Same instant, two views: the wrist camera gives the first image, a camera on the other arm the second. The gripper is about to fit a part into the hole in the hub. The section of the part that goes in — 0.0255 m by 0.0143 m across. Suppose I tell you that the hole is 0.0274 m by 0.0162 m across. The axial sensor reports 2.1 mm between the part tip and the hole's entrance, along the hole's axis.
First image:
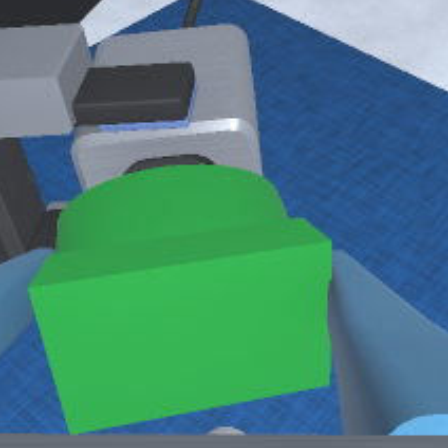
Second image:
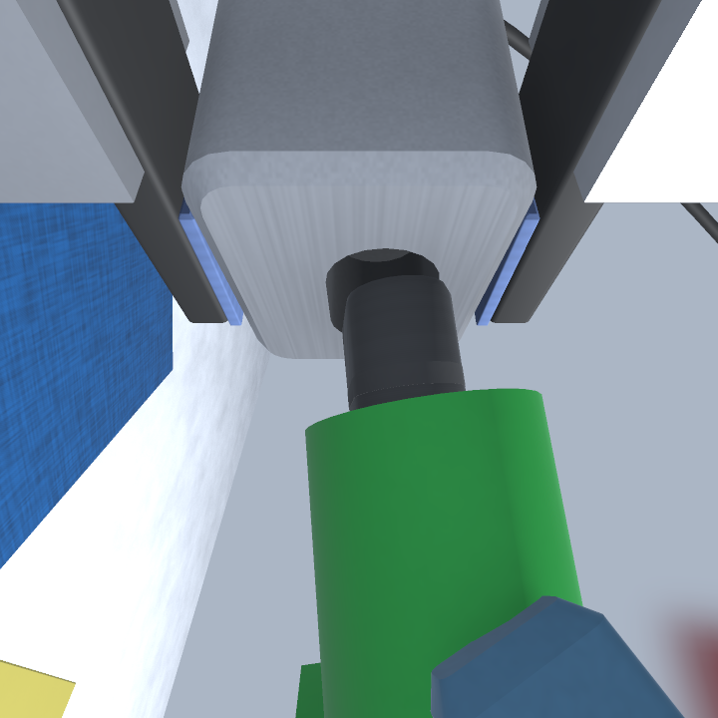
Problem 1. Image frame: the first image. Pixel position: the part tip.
[165, 180]
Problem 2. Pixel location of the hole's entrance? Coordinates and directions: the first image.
[172, 179]
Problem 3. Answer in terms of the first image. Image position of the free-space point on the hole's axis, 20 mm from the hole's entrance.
[169, 224]
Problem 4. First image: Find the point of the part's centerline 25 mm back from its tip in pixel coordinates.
[174, 228]
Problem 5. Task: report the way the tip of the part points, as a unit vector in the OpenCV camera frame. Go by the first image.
[-0.23, -0.55, 0.80]
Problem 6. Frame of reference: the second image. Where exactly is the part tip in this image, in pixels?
[390, 309]
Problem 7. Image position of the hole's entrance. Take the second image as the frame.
[380, 302]
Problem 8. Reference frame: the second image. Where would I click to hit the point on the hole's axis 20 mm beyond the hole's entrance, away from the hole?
[383, 430]
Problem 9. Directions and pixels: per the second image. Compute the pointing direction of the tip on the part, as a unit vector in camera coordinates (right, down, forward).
[-0.10, -0.97, 0.23]
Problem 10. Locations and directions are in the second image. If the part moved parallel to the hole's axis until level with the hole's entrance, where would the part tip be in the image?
[390, 297]
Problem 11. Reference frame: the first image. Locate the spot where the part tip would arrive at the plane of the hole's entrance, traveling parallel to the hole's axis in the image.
[165, 176]
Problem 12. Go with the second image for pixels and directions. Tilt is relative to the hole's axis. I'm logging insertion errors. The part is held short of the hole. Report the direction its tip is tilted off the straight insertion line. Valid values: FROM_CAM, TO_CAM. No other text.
TO_CAM
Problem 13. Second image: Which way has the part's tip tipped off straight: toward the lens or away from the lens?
Toward the lens, by 9°.
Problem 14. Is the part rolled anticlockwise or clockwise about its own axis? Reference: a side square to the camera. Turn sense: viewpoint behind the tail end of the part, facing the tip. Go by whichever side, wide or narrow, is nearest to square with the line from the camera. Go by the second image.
Clockwise
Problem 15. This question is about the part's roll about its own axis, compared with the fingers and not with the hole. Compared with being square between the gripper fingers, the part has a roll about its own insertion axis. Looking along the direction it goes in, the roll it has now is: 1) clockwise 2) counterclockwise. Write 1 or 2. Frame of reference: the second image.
2
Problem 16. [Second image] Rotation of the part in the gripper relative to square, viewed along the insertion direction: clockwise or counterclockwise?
Counterclockwise
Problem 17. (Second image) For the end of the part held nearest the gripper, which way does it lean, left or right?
right
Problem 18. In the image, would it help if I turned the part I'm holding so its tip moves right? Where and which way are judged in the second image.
Yes
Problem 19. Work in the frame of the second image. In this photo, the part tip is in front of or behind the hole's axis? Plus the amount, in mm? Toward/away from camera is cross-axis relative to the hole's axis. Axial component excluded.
1.6 mm in front
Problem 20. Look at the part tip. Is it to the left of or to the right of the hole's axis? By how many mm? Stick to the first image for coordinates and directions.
2.0 mm left
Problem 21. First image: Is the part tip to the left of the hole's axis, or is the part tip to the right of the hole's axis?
Left
